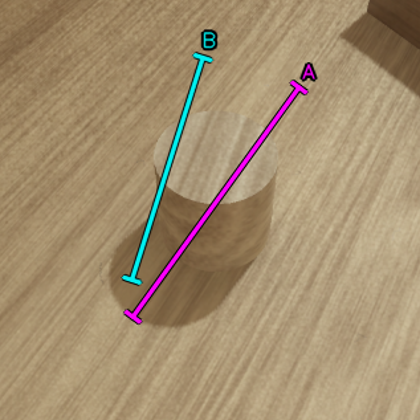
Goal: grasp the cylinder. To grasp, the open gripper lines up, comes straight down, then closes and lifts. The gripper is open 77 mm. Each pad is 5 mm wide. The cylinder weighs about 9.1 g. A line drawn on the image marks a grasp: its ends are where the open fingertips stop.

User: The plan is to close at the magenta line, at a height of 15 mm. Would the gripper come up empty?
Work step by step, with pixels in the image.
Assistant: Open fingertips: [132, 316] and [299, 87]
Way in: clear.
The fingers overlap it by 10 mm from their tips.
Width at the pads: 26 mm
Once gripped, the pads press on it head-on.
Weight: about 9.1 g
Center of mass: [215, 190], 3 mm horizontally from the middle of where it's gripped
The pads can hold that.
Answer: No.
